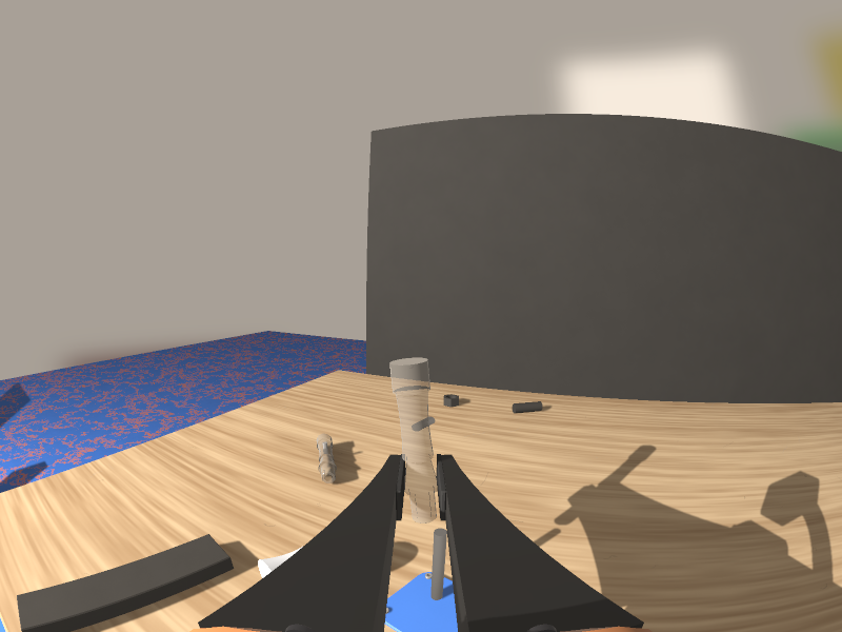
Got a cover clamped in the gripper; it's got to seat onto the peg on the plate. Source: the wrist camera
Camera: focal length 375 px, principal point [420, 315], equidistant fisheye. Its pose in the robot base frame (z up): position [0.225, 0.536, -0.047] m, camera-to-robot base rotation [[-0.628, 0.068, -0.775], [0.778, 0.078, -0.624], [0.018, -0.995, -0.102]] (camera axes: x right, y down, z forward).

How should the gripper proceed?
Tilt the cover's tail end 6° right and 2° to the near side, pivoting on its leading end. Move the cover 7.3 mm right. Then guide it straight on.

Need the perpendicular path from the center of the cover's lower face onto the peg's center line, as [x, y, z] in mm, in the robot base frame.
[-4.5, 5.7, 0.0]

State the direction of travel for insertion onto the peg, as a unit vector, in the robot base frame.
[0.00, 0.00, -1.00]

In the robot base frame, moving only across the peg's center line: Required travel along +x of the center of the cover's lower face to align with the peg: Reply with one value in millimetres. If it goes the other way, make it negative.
-4.5

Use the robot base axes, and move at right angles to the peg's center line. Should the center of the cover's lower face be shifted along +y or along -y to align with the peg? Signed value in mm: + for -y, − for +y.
-5.7

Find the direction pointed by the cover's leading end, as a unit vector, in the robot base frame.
[-0.03, 0.11, -0.99]

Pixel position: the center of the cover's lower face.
[424, 517]

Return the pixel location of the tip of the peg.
[440, 532]

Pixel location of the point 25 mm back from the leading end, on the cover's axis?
[419, 468]

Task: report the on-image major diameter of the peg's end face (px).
13 px

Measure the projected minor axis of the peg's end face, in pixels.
8 px

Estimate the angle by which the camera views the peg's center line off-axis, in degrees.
51°

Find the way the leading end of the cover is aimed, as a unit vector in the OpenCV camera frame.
[0.09, 0.99, 0.06]

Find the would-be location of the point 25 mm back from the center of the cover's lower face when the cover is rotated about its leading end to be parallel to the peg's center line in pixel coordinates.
[425, 469]

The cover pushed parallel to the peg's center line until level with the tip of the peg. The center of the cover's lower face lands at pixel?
[424, 532]

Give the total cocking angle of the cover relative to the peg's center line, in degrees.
7°
